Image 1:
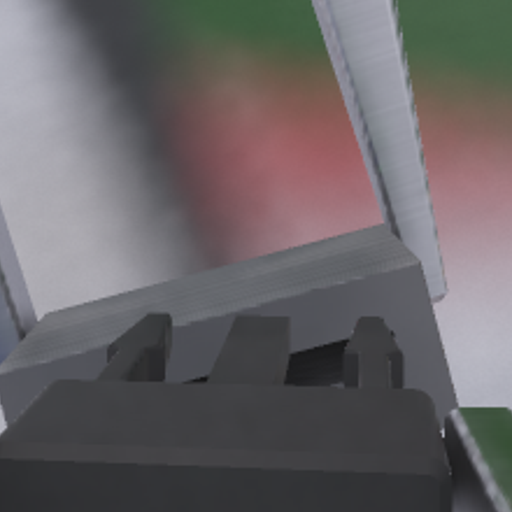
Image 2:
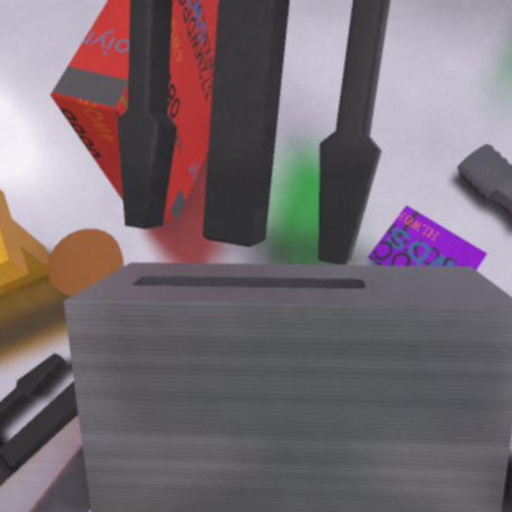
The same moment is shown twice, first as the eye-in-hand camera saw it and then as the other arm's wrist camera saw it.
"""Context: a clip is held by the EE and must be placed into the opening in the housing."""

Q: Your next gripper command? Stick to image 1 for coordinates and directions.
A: Swing the clip's back end 6° right, pivoting on its leading end. Twist it 14° counterclockwise, as seen from its back end. Move the clip 1 mm right and 8 mm to the far side. Then slide it straight in.
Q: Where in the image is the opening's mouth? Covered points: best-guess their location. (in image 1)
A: (274, 379)
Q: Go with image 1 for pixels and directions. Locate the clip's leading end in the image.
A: (263, 333)
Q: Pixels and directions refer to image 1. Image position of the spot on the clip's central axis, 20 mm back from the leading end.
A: (246, 388)
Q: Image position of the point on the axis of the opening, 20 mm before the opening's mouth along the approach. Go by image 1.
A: (279, 433)
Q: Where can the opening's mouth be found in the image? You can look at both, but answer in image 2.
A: (249, 282)
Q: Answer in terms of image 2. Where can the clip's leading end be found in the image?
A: (234, 241)
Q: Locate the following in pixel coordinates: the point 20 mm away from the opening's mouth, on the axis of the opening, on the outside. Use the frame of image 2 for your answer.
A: (246, 140)
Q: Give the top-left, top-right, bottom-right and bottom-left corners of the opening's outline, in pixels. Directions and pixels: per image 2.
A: (129, 285), (143, 275), (363, 279), (366, 288)
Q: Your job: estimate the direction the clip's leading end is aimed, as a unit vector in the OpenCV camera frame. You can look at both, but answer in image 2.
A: [-0.12, 0.96, 0.26]
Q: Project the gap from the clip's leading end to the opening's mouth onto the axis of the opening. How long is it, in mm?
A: 8 mm
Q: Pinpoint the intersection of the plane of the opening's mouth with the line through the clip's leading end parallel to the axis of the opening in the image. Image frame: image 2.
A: (236, 297)
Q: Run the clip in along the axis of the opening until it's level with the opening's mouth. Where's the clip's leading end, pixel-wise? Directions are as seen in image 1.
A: (262, 319)
